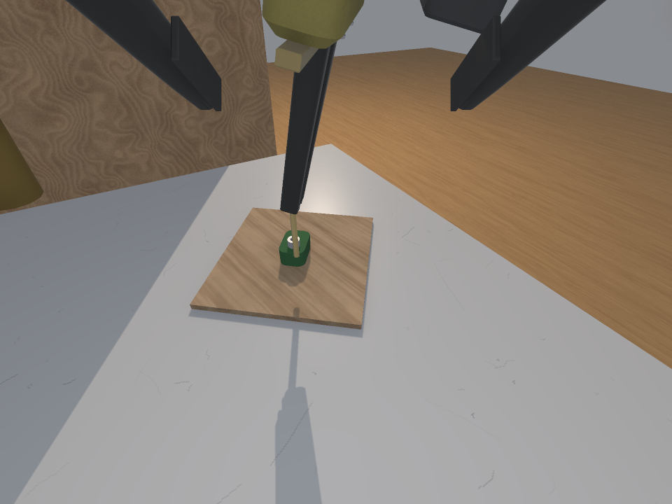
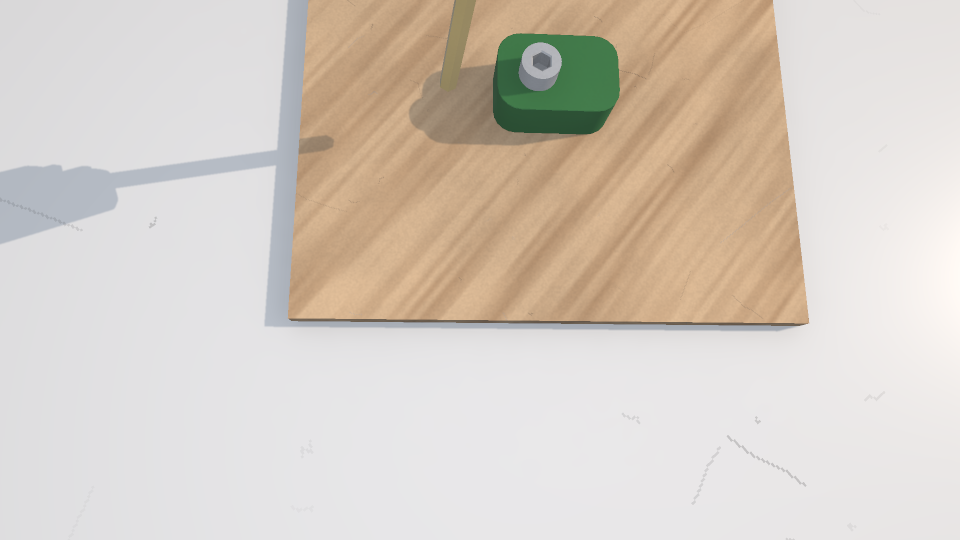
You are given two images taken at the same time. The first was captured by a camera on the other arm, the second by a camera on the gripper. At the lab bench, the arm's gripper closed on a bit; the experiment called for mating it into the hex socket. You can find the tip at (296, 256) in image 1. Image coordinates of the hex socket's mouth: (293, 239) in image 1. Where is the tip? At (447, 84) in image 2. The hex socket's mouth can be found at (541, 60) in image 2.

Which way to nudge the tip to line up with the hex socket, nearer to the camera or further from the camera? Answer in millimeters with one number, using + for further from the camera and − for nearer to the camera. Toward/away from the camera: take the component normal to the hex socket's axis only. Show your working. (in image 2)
Image 2: tip at (447, 84), hex socket at (541, 60)
Image 1: tip at (296, 256), hex socket at (293, 239)
Let g be the gap along the axis, d the offset away from image 2's camera, and s the offset to the right in image 2
s ≈ -22.4 mm
In image 2 it looks -11.7 mm out along the axis: 0.53 g + 0.84 d + 0.1 s = -11.7
In image 1 it looks -13.5 mm out along the axis: 0.8 g + 0.27 d + 0.53 s = -13.5
Solving: g = 2.2 mm, d = -12.7 mm
Answer: +12.7
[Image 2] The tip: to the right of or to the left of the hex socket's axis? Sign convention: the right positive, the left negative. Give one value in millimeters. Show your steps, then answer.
Tip at (447, 84), hex socket at (541, 60)
Gap along the axis ≈ 2.2 mm
Pushed straight in, it lands at (447, 88)
Its miss has a component of 87.8 px to the left
Scale that way ≈ 3.92 px/mm
Offset = 87.8 / 3.92 = 22.4 mm
Answer: -22.4
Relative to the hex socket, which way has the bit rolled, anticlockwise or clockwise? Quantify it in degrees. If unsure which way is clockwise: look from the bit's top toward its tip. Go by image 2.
0°
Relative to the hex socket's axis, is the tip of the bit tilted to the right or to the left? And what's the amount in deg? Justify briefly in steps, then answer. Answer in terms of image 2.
Tip at (447, 84)
30 mm back along its center line: (463, 9)
If it were straight, that would be at (451, 11)
The difference has a component of 11.4 px to the right
At about 4.87 px/mm, that's 11.4 / 4.87 = 2.3 mm
Its top leans asin(2.3 / 30) = 4° that way, so its tip points to the left
Answer: Left, 4°
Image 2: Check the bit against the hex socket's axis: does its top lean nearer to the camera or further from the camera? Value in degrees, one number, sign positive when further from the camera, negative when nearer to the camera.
+2
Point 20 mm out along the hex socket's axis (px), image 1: (291, 219)
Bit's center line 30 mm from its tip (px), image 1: (293, 222)
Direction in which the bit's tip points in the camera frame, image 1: [0.01, 0.83, 0.55]
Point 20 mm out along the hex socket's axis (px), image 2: (555, 14)
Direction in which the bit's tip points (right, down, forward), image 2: [-0.15, 0.25, 0.96]
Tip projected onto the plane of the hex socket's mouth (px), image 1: (296, 258)
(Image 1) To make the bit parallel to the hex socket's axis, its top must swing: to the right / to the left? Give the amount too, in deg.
0°
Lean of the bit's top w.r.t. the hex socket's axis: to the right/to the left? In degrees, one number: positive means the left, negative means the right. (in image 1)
0
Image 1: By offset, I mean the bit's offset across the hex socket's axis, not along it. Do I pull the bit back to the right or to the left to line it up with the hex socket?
left
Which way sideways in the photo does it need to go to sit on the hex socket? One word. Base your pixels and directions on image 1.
left
